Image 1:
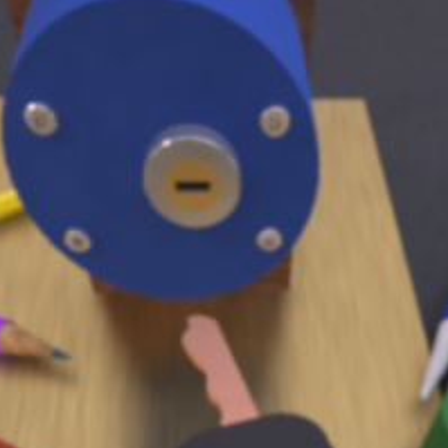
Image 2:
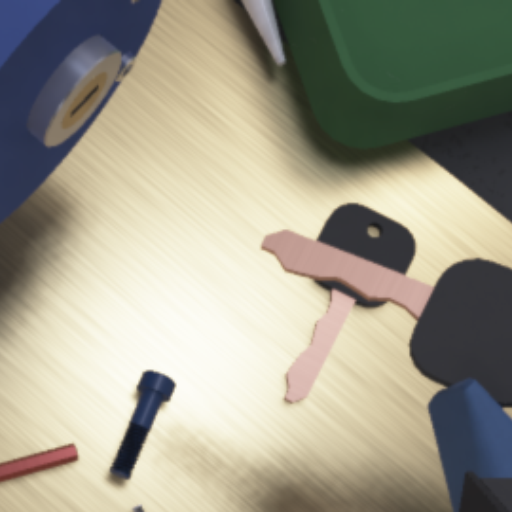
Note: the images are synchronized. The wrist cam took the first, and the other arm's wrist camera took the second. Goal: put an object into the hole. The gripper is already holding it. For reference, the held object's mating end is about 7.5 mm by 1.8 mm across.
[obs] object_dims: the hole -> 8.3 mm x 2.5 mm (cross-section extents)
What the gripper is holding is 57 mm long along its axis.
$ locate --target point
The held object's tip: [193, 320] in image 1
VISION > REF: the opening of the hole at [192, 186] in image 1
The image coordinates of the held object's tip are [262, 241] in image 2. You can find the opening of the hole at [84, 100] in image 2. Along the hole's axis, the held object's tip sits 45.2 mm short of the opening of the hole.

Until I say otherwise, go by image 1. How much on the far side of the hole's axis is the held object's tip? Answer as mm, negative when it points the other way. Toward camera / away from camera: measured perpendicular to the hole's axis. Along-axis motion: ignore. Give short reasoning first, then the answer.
Image 1: leading end at [193, 320], hole at [192, 186]
Image 2: leading end at [262, 241], hole at [84, 100]
Let g be the gap along the axis, d the offset away from image 1's camera, and s the offset to the right in image 1
s ≈ 0.2 mm
In image 1 it looks 23.2 mm out along the axis: 0.56 g + 0.83 d = 23.2
In image 2 it looks 43.1 mm out along the axis: 0.97 g + 0.23 d + 0.12 s = 43.1
Solving: g = 45.0 mm, d = -2.4 mm
Final answer: -2.4
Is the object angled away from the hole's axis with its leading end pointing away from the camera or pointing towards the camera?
away
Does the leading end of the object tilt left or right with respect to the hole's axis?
left
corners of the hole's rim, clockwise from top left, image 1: [174, 181], [210, 181], [210, 191], [175, 191]
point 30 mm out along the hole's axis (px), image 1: [192, 275]
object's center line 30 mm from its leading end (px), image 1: [234, 419]
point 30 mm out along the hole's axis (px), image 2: [199, 197]
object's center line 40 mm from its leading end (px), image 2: [466, 322]
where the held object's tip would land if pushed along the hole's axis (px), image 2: [86, 93]
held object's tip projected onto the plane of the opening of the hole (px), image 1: [193, 176]
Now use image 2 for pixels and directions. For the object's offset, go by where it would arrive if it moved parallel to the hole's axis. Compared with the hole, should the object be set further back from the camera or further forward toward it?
Further back
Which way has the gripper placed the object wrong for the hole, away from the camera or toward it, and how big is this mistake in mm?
Toward the camera, 2.0 mm.
